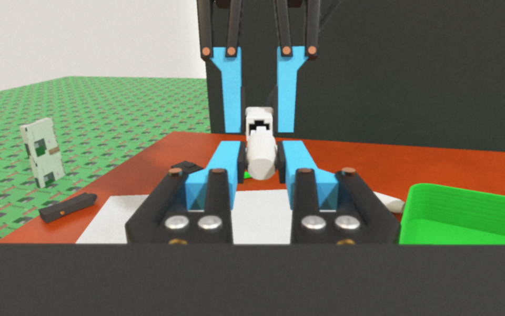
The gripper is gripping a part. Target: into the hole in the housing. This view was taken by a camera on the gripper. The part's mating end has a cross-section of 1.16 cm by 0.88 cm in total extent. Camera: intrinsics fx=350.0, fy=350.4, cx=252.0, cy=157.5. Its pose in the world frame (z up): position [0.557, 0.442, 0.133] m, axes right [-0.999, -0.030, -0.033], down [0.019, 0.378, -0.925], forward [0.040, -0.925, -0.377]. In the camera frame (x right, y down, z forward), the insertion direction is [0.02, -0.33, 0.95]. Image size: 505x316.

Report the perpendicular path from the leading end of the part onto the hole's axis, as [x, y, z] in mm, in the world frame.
[1.2, -0.1, 1.3]

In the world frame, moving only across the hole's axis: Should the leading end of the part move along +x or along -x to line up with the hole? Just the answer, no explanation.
+x

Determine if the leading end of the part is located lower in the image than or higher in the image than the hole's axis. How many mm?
1.3 mm lower

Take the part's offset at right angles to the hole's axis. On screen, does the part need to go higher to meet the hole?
Yes

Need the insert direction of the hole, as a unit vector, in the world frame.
[0.01, -1.00, -0.06]
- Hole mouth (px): (259, 129)
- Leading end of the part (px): (261, 135)
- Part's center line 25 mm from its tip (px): (261, 148)
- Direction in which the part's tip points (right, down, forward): [0.02, -0.33, 0.95]
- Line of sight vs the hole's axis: 14 deg

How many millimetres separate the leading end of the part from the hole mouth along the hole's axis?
Hard to tell when looking along the axis: roughly 4 to 26 mm. A look from the side would settle it.
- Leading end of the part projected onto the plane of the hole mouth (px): (261, 131)
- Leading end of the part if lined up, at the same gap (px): (259, 133)
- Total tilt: 0 deg
